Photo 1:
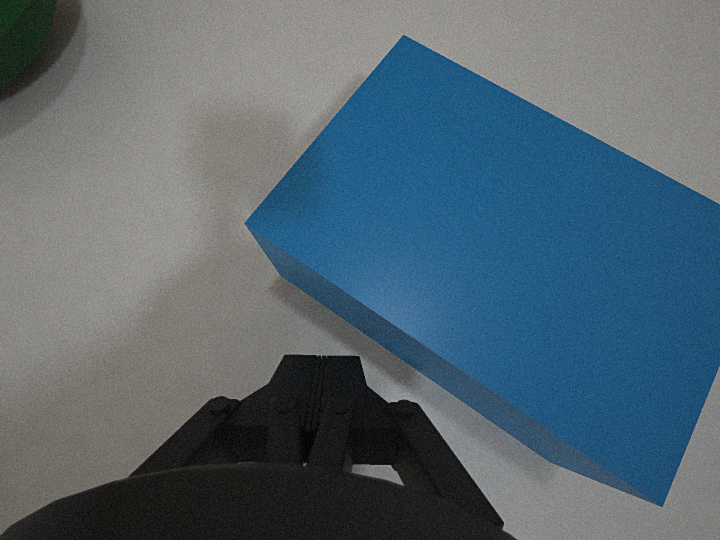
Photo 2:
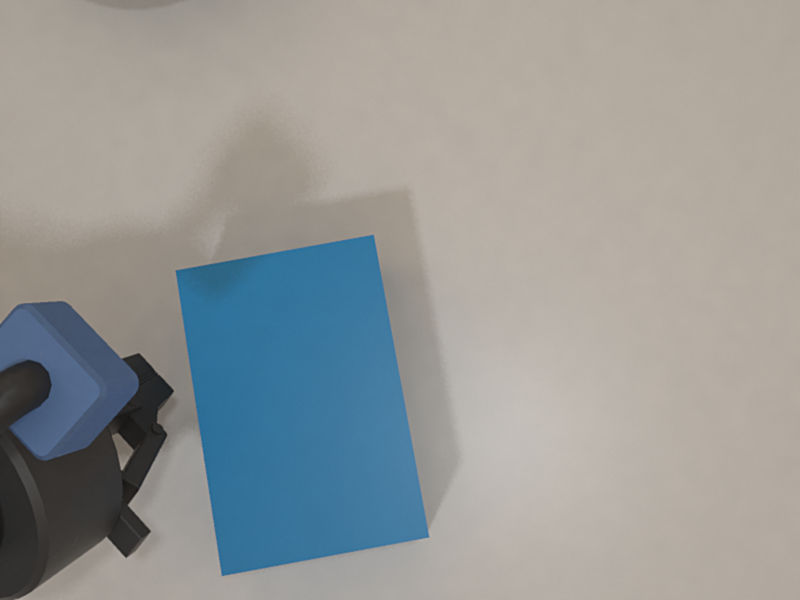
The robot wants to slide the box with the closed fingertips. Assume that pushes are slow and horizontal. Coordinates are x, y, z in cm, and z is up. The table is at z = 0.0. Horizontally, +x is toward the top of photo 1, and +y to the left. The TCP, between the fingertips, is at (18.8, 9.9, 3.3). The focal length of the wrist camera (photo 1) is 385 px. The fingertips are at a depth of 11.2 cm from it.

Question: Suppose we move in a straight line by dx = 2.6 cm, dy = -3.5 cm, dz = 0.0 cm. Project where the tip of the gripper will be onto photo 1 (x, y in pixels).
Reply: (436, 285)

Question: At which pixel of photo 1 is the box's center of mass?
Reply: (480, 258)

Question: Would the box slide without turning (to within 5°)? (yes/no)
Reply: yes
